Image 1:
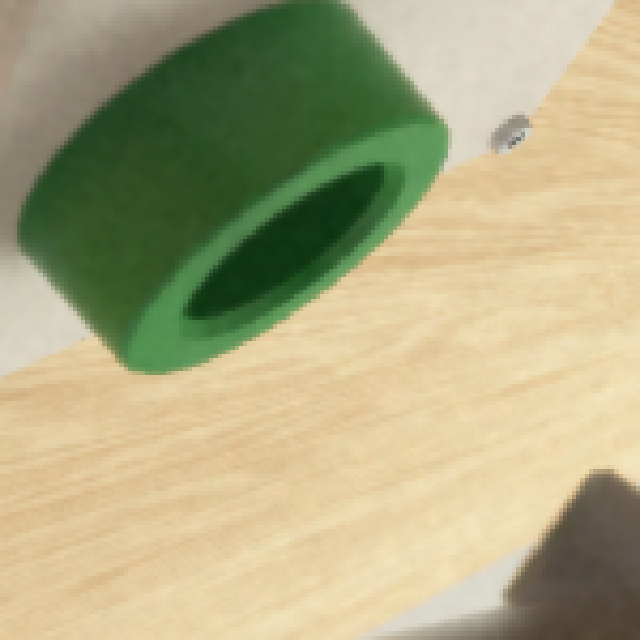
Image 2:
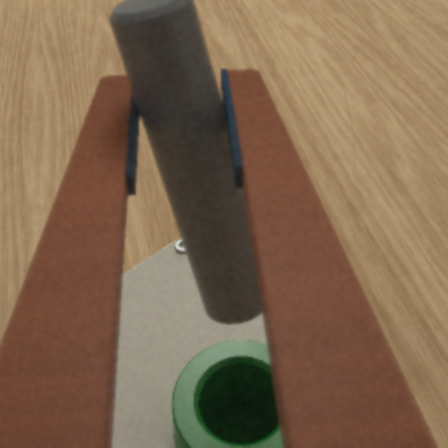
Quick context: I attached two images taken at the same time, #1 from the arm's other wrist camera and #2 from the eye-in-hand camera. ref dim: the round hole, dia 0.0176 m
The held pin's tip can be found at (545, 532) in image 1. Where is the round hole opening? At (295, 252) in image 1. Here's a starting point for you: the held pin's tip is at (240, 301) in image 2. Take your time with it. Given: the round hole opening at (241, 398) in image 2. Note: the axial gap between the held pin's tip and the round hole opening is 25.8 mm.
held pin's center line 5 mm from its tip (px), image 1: (601, 571)
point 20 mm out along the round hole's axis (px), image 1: (483, 473)
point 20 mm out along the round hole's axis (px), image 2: (242, 334)
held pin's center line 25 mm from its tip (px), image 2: (206, 190)
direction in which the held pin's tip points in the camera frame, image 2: [0.24, 0.90, 0.36]
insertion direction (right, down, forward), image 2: [-0.01, 0.86, 0.50]
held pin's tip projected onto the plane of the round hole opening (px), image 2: (239, 386)
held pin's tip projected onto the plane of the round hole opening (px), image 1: (309, 253)
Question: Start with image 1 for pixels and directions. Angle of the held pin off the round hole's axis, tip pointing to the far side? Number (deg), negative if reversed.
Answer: -6.4
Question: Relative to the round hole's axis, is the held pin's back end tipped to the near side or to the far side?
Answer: far side
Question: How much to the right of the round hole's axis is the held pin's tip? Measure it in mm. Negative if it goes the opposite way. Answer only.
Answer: +1
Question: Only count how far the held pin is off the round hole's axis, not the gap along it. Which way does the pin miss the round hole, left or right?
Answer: right
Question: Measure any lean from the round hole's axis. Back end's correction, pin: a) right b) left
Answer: b
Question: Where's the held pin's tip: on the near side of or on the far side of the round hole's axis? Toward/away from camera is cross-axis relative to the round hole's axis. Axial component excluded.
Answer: far side
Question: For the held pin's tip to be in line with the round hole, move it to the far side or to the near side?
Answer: near side
